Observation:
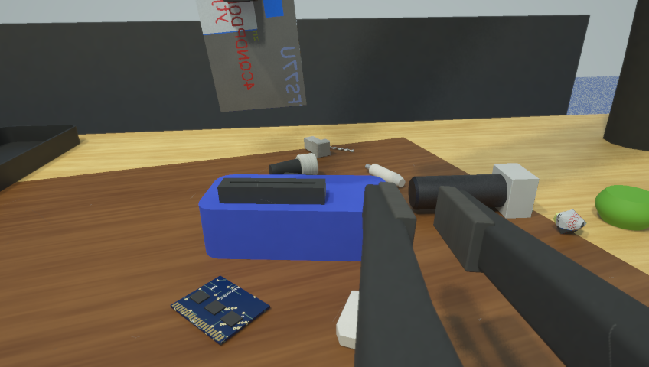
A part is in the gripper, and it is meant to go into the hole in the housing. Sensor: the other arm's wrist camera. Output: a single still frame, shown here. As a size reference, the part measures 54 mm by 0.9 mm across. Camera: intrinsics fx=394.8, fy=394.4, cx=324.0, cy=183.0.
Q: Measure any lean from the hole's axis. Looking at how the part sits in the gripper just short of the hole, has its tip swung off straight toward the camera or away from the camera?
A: Its tip has swung 3° away from the camera.
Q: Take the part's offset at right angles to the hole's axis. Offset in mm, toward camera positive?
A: -9 mm
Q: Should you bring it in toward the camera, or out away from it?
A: In toward the camera
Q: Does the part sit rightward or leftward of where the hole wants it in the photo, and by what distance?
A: Leftward, 2 mm
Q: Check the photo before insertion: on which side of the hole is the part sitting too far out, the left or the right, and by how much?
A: The left, 2 mm
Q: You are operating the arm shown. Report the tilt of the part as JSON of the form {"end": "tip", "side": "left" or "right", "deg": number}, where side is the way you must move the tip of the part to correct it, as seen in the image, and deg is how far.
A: {"end": "tip", "side": "left", "deg": 5}
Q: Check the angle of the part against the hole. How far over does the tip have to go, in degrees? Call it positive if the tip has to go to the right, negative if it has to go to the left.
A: -5°
